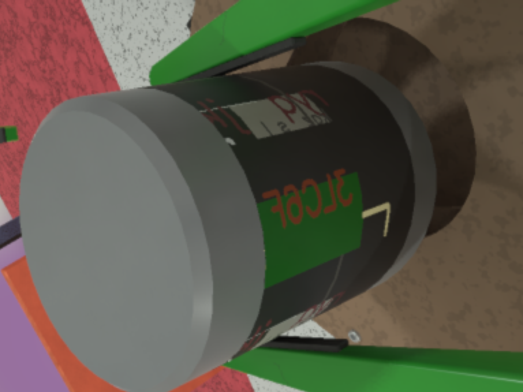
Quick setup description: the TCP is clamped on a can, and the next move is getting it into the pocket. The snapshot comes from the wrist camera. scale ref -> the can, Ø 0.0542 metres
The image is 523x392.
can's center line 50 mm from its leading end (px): [170, 233]
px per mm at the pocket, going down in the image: 4.2
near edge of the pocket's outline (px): [453, 79]
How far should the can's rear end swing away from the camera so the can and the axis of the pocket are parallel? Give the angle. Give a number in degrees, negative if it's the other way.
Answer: 18
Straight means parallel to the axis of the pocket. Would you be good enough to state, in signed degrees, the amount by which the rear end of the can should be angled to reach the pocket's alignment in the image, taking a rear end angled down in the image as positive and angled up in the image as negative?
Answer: +10°
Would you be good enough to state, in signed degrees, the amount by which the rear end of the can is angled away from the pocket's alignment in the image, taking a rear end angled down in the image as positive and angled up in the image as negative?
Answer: -10°
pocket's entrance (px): [363, 139]
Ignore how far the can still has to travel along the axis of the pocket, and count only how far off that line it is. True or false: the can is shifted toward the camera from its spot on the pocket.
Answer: False
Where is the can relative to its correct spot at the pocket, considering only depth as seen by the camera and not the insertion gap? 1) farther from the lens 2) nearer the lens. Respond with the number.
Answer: 1
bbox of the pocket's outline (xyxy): [280, 17, 475, 241]
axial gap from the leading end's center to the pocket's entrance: 12.9 mm
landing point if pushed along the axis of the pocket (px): [362, 159]
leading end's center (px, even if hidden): [324, 184]
